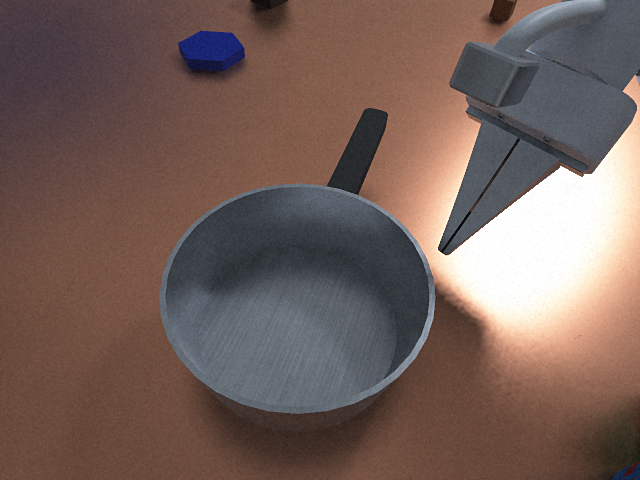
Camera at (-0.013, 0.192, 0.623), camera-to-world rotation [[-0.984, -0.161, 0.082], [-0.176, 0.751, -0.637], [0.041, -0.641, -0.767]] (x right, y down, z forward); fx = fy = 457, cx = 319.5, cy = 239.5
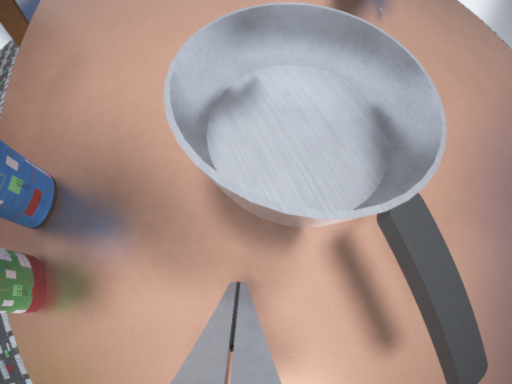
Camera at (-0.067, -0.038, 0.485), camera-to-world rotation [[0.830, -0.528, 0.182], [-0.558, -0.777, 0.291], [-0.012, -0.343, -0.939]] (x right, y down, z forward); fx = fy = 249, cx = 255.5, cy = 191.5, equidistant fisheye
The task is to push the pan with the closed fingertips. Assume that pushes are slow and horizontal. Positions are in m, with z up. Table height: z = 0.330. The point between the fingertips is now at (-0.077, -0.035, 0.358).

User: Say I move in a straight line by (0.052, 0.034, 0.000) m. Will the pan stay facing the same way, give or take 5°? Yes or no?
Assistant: Yes

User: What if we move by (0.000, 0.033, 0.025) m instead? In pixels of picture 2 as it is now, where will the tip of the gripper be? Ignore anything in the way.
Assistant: (192, 221)

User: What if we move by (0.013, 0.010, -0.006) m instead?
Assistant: (249, 257)

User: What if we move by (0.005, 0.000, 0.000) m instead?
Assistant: (246, 280)

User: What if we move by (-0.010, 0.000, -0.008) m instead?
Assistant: (224, 295)

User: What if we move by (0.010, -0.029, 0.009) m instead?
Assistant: (289, 325)
